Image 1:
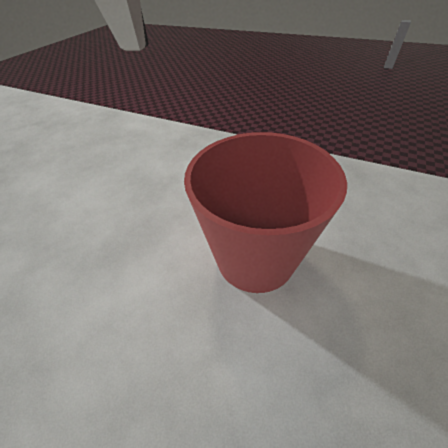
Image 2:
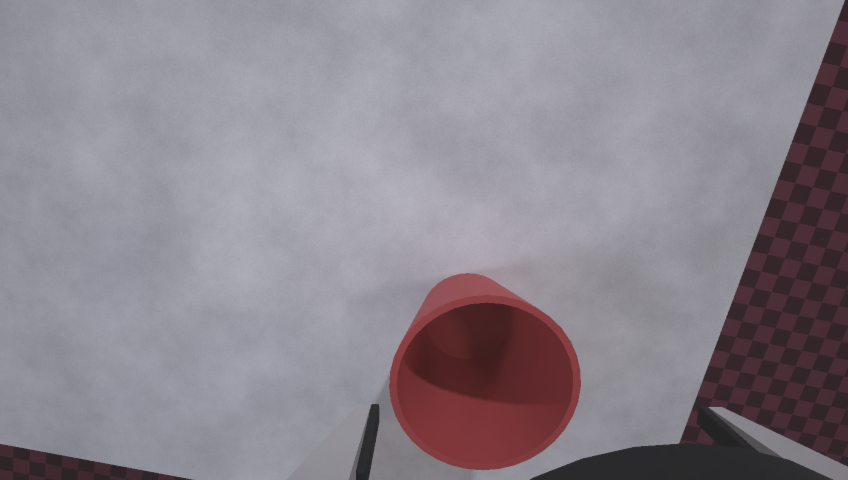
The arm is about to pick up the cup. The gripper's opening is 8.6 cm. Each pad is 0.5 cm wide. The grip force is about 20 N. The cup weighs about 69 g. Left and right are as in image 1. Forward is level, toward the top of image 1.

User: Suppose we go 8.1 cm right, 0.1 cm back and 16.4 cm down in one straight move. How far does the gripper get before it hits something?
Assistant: About 8.8 cm
